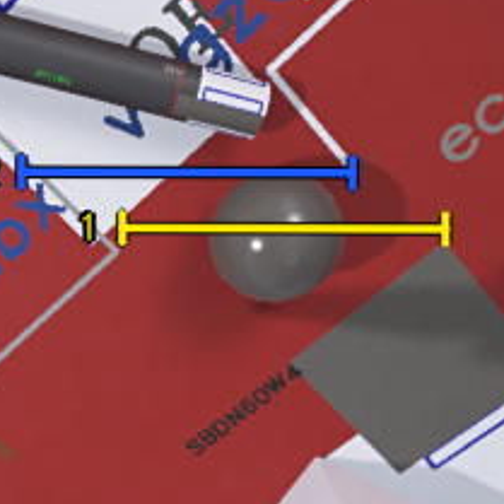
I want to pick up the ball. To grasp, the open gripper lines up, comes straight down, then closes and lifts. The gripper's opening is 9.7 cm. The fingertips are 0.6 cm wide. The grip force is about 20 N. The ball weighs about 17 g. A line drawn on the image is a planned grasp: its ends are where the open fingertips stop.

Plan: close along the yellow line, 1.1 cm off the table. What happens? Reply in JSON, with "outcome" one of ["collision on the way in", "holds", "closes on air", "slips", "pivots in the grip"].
{"outcome": "holds"}
